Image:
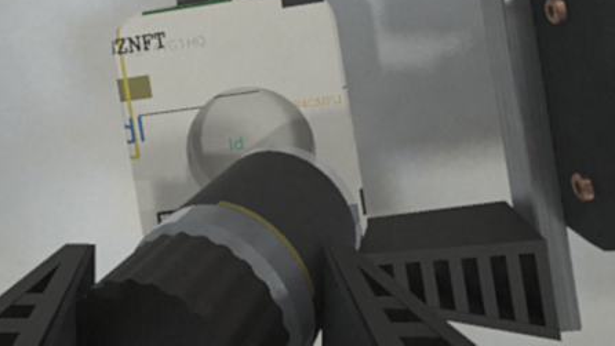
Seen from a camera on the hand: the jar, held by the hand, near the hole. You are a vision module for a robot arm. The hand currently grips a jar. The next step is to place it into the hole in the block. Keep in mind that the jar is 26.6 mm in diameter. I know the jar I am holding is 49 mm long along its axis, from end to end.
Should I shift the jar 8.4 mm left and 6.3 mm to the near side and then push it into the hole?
Not yet. Tilt the jar's back end 20 degrees right and 4 degrees to the near side, pivoting on its leading end. Then make that move, and push it straight in.
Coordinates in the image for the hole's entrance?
(250, 150)
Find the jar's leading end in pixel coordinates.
(291, 211)
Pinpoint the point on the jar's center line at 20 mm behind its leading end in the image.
(249, 264)
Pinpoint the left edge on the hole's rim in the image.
(186, 147)
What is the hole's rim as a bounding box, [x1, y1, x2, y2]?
[186, 86, 315, 214]
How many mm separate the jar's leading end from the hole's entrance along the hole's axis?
15.3 mm
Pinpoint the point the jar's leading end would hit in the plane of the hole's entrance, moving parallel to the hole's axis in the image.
(289, 182)
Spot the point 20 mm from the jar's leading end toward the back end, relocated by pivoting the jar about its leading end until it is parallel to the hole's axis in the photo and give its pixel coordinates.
(294, 264)
